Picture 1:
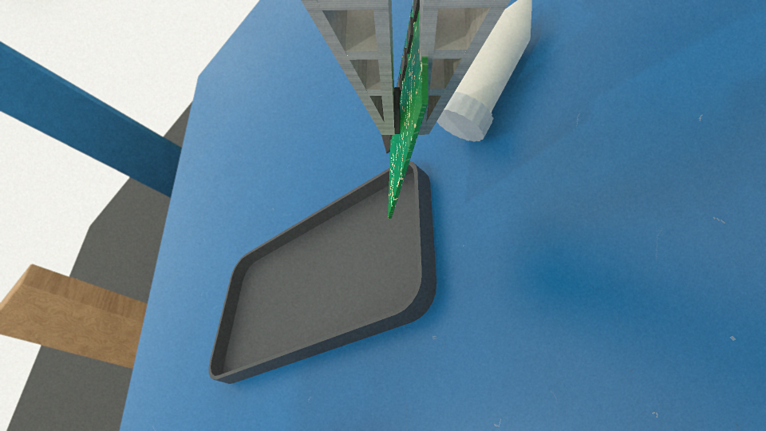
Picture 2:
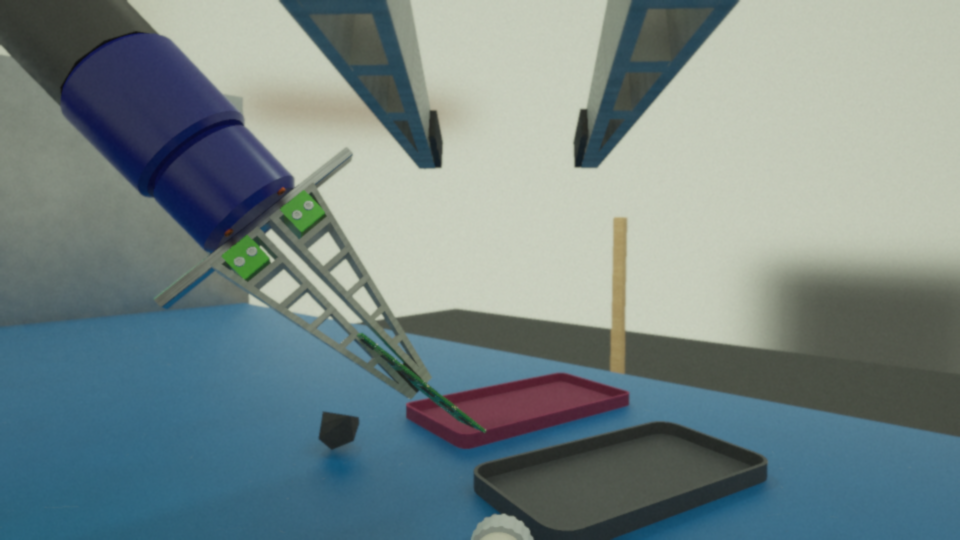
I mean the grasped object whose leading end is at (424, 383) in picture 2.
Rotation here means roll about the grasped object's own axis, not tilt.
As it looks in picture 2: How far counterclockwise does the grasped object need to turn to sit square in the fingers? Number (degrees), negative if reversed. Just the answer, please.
-8

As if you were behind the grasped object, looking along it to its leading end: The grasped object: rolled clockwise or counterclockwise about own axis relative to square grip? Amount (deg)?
Clockwise, 8°

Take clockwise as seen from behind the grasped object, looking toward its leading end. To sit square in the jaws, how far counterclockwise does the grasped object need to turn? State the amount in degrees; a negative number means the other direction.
+8

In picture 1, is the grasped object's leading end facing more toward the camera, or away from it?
Away

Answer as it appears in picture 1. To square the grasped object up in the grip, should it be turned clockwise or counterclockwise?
Counterclockwise
